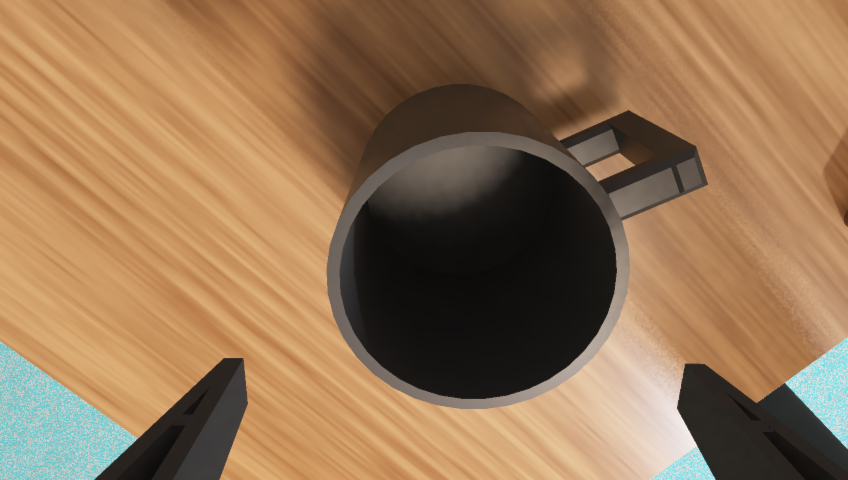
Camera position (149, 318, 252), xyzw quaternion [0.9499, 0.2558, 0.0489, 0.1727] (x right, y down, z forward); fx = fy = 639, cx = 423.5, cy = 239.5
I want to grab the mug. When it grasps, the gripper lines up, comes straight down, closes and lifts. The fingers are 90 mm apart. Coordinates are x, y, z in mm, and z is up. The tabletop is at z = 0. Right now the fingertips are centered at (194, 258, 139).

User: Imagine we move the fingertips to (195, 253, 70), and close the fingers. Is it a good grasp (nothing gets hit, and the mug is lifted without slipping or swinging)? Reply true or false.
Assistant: false
